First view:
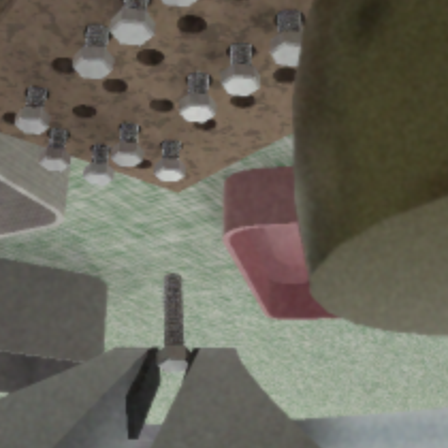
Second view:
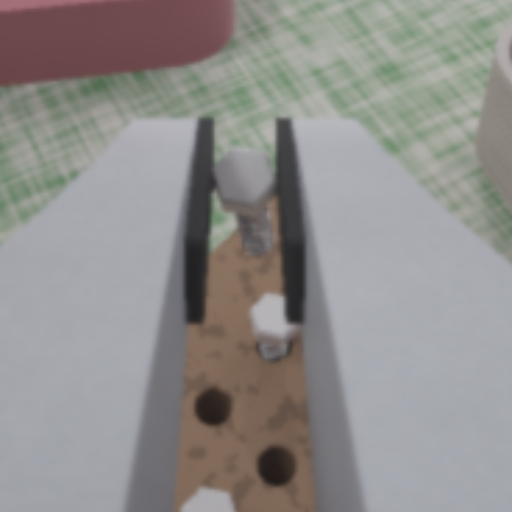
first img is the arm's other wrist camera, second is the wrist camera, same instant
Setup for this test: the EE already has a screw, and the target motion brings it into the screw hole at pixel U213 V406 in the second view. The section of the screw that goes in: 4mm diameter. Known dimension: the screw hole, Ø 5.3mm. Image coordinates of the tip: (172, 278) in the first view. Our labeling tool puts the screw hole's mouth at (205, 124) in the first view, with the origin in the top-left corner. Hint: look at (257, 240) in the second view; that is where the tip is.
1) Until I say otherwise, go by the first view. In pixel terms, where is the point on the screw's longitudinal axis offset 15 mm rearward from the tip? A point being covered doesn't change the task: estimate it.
(174, 343)
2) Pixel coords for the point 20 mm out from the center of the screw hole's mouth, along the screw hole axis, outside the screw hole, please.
(201, 208)
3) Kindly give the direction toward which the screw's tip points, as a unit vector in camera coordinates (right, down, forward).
[-0.08, -0.82, 0.56]
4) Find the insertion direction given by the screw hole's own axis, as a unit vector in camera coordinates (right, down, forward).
[0.00, -0.94, 0.33]
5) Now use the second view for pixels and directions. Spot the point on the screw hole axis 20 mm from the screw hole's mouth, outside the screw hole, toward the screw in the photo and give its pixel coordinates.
(210, 330)
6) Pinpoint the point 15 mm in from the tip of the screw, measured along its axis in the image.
(247, 193)
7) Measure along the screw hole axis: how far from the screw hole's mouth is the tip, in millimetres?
34 mm
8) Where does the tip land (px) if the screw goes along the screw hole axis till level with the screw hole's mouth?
(255, 381)
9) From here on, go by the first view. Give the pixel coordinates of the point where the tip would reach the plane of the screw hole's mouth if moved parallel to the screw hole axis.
(180, 133)
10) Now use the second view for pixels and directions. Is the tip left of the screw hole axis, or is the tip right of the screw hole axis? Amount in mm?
Right, 6 mm
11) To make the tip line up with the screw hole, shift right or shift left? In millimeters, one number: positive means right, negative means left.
-6
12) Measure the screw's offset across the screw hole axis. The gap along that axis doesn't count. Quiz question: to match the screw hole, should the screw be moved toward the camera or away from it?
Toward it
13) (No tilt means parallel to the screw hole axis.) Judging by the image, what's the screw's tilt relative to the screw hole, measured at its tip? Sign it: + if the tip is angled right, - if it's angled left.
5°
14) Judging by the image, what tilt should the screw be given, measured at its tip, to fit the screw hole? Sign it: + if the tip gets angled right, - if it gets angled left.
-5°
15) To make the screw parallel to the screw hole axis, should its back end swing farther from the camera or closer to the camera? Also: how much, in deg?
Farther, 15 degrees
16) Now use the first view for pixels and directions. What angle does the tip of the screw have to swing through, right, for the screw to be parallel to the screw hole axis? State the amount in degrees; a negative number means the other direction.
3
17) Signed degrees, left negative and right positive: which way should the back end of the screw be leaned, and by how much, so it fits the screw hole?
-3°
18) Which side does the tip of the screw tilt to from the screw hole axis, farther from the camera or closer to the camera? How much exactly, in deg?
Farther, 15 degrees
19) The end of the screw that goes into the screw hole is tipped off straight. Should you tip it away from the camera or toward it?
toward
